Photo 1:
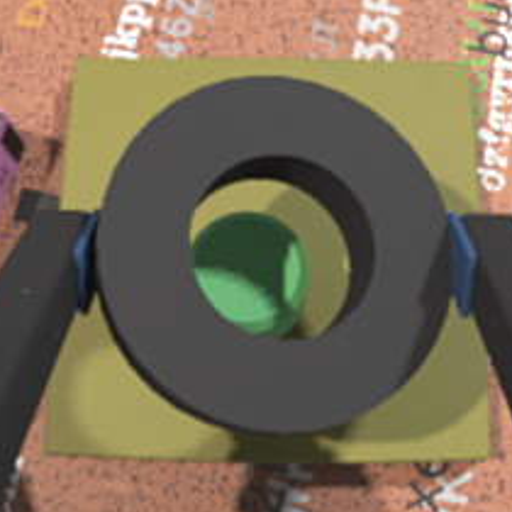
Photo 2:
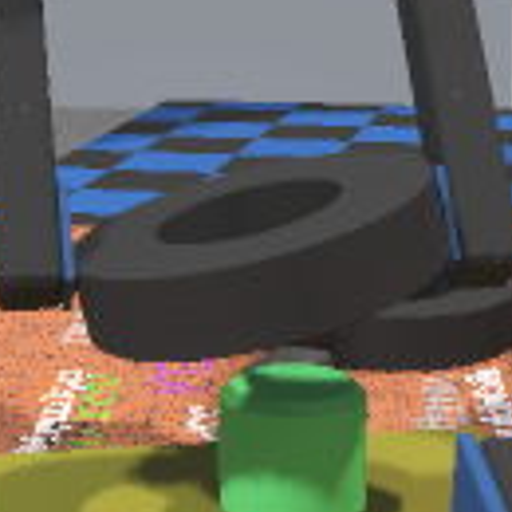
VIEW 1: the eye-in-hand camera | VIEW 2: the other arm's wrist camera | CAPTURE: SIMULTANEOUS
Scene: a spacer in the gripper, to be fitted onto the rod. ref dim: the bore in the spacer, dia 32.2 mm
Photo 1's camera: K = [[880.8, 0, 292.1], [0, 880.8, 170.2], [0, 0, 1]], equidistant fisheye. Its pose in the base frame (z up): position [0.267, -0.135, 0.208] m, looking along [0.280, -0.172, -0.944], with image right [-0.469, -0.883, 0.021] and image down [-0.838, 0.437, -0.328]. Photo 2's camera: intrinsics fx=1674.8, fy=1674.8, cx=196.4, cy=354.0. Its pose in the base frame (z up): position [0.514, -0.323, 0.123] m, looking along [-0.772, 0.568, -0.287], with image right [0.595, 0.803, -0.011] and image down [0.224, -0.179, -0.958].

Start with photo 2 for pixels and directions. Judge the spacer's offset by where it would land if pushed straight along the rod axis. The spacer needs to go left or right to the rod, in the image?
Right

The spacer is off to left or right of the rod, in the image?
Left

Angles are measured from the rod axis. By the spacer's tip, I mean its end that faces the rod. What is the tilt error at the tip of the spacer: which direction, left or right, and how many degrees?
Right, 13.5°

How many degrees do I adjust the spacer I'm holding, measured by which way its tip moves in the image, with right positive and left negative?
-13.5°

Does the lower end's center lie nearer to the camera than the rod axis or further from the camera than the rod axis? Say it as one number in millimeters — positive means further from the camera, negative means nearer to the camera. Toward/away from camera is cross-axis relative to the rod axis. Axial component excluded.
1.7

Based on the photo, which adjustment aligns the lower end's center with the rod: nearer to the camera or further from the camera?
Nearer

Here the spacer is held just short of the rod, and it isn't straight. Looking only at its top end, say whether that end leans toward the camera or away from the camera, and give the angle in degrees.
Toward the camera, 3.0°

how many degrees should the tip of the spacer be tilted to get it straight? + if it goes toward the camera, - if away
+3.0°
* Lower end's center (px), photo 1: (265, 263)
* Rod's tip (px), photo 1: (246, 269)
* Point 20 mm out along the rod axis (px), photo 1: (242, 244)
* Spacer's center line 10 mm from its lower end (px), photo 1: (278, 250)
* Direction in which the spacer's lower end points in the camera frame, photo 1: [-0.26, 0.32, 0.91]
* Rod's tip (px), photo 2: (293, 382)
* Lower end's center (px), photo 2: (267, 289)
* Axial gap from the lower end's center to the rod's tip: 15.9 mm
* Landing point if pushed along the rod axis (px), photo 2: (267, 379)
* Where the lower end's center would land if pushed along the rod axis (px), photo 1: (266, 281)

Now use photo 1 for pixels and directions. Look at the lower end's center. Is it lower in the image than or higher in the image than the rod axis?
Lower

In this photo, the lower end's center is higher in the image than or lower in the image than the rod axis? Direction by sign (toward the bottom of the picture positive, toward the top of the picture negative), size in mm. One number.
2.6
